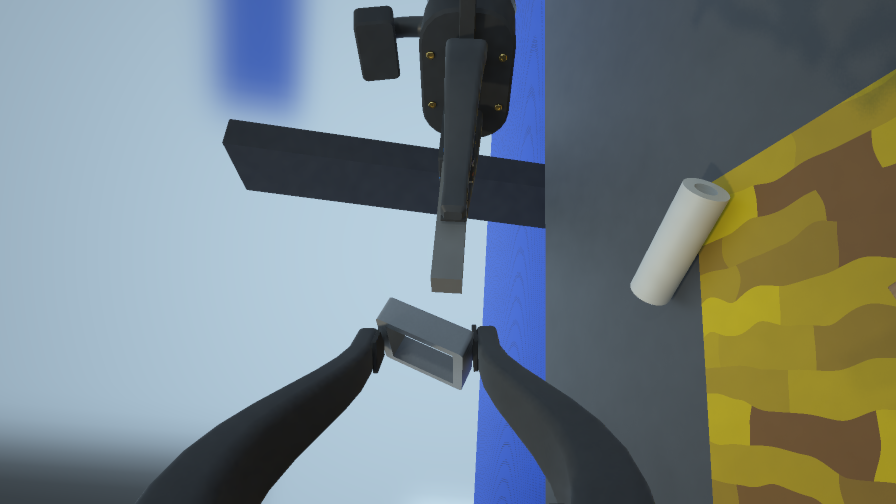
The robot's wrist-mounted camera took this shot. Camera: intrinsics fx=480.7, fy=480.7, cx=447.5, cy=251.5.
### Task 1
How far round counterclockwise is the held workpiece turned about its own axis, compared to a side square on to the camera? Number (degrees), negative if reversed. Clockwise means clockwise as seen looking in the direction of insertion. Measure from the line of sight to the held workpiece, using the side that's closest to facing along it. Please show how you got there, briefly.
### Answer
Across its leading end, its midline runs from (394, 317) to (473, 351)
Square to the camera, that would run from (394, 312) to (471, 355)
So it's rolled about 14° counterclockwise
Final answer: 14
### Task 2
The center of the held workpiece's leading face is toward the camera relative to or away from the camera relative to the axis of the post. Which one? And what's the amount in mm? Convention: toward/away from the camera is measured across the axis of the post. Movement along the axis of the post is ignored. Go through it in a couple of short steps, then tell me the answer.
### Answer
Leading end at (432, 334), post at (446, 286)
Gap along the axis ≈ 30.3 mm
Pushed straight on, it lands at (439, 262)
Its miss has a component of 23.3 px toward the camera
Scale that way ≈ 1.14 px/mm
Offset = 23.3 / 1.14 = 20.4 mm
Final answer: toward, 20.4 mm
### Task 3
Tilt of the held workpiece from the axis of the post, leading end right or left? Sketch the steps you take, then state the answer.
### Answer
Leading end at (432, 334)
10 mm back along its center line: (419, 357)
If it were straight, that would be at (430, 360)
The difference has a component of 10.4 px left
At about 2.84 px/mm, that's 10.4 / 2.84 = 3.7 mm
Its rear end leans asin(3.7 / 10) = 22° that way, so its leading end points right
Final answer: right
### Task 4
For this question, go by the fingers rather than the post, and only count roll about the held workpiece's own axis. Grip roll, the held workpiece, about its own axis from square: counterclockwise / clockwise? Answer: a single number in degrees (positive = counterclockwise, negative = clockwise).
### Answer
-1
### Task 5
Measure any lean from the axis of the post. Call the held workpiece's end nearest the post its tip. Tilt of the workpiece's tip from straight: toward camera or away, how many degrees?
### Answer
Away, 3°
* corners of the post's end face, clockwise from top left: (430, 277), (462, 279), (461, 293), (431, 292)
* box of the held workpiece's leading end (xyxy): [389, 295, 474, 369]
